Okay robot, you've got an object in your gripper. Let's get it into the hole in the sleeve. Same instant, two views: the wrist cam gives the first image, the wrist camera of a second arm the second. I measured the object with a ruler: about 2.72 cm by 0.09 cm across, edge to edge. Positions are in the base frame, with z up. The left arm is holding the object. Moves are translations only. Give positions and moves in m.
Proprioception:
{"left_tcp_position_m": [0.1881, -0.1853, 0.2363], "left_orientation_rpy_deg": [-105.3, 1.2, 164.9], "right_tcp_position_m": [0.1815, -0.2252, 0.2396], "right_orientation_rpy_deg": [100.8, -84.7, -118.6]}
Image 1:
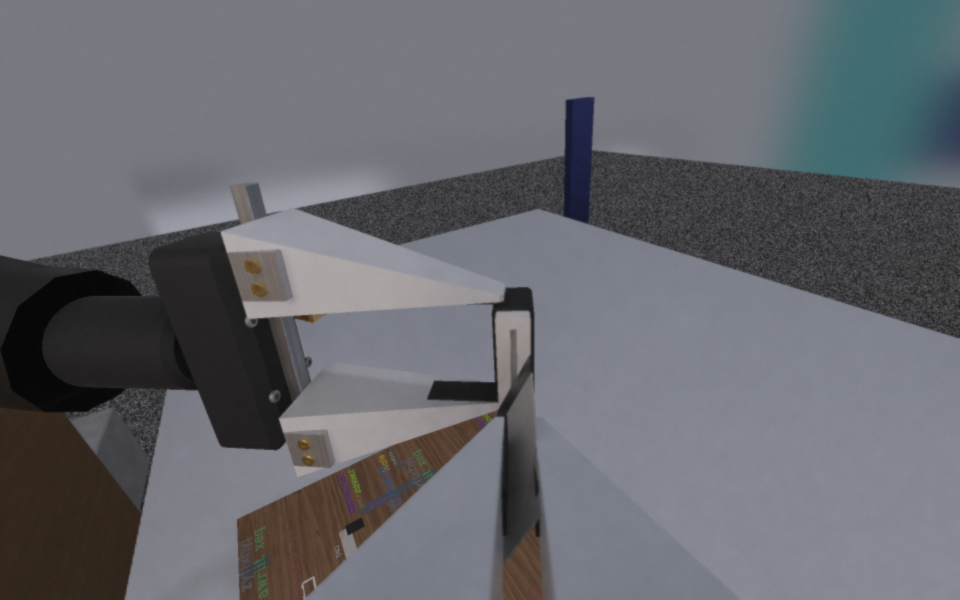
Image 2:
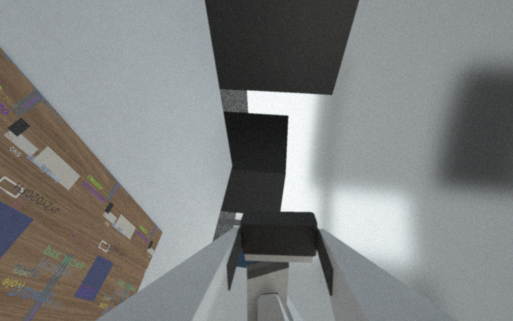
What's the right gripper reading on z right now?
0.2396 m
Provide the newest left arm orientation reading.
[-105.3, 1.2, 164.9]
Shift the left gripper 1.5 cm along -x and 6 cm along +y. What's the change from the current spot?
[-0.0150, 0.0600, 0.0000]
